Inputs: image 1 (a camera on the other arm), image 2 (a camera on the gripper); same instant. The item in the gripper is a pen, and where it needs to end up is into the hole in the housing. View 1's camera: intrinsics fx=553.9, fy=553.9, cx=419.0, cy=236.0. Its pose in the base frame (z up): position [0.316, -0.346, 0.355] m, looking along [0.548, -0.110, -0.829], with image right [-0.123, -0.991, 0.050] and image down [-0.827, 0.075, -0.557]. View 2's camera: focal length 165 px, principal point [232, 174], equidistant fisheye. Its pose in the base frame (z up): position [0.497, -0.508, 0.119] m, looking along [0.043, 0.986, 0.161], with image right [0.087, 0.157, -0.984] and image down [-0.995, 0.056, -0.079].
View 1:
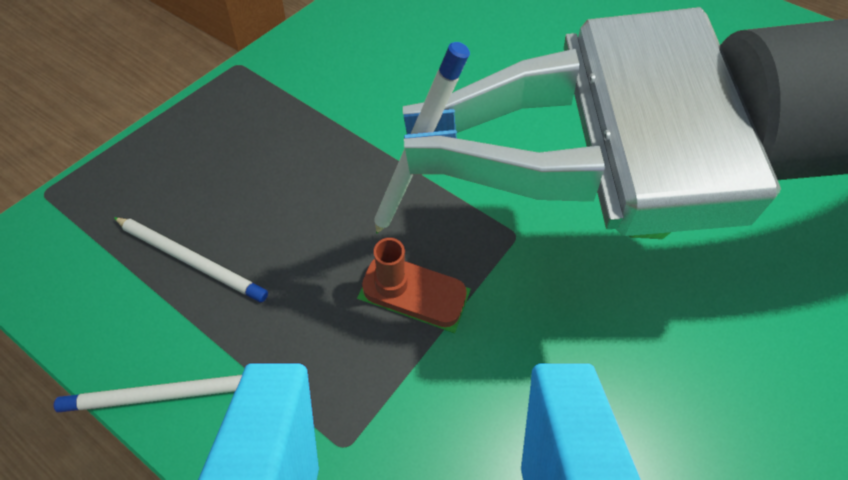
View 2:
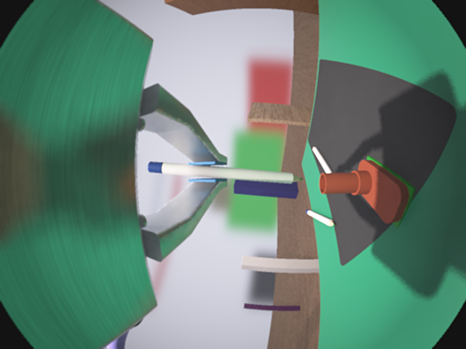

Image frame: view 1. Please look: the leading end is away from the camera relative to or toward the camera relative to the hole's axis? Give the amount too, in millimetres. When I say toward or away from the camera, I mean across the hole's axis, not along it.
4.2 mm away
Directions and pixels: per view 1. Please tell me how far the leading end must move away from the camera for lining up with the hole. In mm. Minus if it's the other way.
-4.2
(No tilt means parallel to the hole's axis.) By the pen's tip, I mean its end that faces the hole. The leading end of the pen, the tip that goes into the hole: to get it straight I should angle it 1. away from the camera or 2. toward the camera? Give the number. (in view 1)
1
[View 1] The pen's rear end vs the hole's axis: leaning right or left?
Right
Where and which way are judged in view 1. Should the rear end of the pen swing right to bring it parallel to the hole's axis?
No
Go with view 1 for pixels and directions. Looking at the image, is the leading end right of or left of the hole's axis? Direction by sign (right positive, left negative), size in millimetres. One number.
-6.6
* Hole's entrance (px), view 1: [389, 251]
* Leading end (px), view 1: [376, 233]
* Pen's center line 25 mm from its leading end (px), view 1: [387, 208]
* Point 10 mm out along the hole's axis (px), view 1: [388, 243]
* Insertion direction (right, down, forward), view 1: [-0.02, 0.48, 0.88]
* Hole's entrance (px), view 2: [322, 183]
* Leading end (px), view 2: [302, 179]
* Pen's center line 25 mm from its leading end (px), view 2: [278, 177]
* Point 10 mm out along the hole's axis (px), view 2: [312, 183]
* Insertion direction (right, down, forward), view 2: [0.98, -0.01, -0.20]
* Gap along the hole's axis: 17.4 mm
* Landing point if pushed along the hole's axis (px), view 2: [320, 179]
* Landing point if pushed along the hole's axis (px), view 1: [378, 246]
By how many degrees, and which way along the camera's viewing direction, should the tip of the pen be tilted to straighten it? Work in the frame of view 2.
18° toward the camera
